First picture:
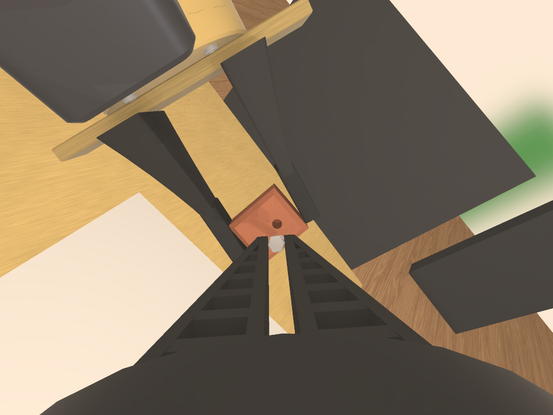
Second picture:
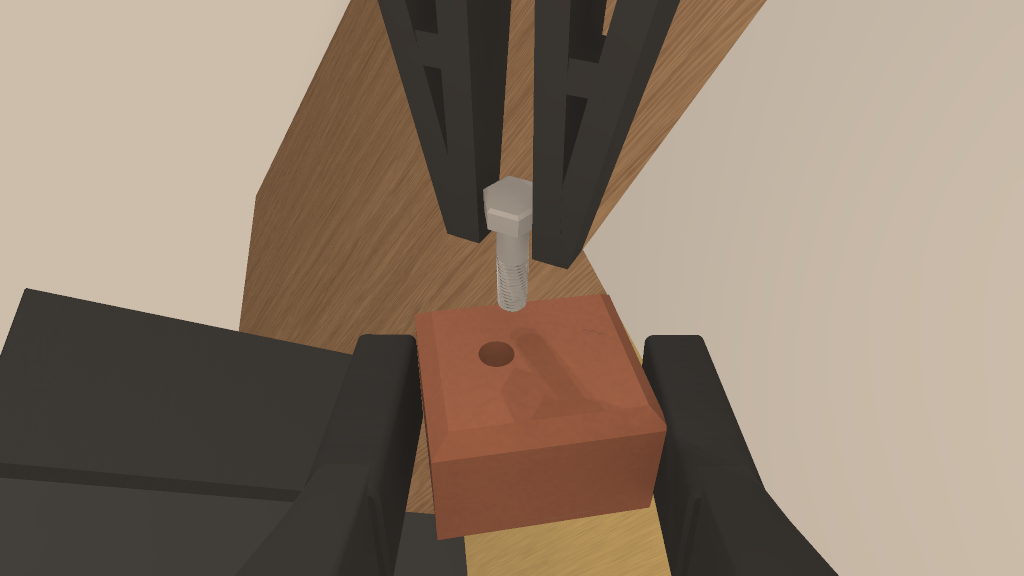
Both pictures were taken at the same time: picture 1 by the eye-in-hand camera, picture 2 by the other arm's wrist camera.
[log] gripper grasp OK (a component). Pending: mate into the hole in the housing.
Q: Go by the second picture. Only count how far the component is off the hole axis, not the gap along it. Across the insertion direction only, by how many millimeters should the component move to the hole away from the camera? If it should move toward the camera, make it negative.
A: -6.0 mm
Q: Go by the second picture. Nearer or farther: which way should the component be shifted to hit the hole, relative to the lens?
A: Nearer
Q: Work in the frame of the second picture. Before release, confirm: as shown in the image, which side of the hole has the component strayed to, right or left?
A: Right
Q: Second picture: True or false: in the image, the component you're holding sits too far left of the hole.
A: False
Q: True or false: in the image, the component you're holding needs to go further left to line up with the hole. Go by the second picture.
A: True
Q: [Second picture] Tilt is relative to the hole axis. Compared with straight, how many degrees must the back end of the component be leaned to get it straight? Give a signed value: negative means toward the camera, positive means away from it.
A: +13°
